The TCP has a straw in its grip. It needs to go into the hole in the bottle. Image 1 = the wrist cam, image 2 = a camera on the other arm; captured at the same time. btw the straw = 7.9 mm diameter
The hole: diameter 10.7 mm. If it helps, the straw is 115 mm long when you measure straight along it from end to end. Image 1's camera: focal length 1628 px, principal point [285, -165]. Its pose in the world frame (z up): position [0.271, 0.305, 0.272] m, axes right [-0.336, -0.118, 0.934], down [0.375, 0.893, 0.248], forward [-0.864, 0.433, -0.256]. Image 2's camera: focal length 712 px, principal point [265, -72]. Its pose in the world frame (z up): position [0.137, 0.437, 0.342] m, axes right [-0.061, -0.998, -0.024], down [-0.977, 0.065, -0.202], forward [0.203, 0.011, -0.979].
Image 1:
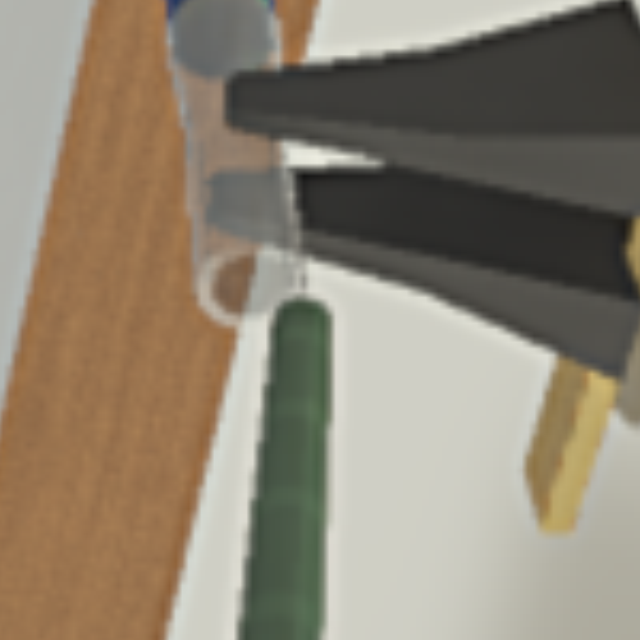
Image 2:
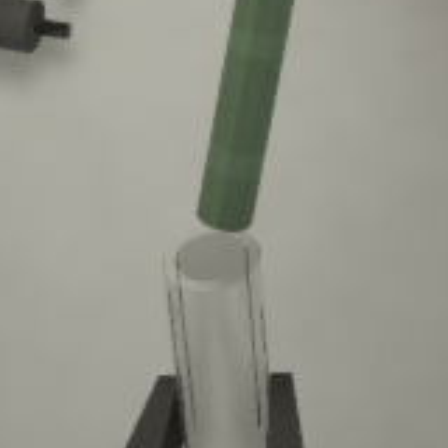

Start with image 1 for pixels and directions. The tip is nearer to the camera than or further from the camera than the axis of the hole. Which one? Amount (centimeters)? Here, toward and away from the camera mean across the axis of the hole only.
Nearer, 0.18 cm
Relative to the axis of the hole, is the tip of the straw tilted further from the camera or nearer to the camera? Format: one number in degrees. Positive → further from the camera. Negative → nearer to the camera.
16
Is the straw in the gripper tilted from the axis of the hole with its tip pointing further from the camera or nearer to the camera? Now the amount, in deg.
Further, 16°
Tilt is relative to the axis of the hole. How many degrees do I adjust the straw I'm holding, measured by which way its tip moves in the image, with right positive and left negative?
-6°
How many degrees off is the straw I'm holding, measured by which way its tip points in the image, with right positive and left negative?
6°
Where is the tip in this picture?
[302, 325]
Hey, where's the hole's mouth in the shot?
[251, 286]
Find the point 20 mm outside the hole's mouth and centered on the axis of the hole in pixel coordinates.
[264, 402]
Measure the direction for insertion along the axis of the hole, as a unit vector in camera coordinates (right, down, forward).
[-0.10, -0.44, 0.89]
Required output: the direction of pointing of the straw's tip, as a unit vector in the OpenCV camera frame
[0.04, -0.20, 0.98]
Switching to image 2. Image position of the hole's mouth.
[211, 255]
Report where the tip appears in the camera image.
[224, 217]
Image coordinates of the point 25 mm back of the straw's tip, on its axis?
[257, 41]
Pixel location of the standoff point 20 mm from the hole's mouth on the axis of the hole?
[199, 134]
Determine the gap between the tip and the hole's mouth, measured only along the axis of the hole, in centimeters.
1.02 cm
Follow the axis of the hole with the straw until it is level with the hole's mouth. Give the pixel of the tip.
[230, 280]
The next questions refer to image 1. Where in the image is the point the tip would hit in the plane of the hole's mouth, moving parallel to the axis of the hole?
[294, 269]
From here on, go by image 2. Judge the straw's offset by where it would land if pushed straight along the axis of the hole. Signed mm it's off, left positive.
-2.4 mm
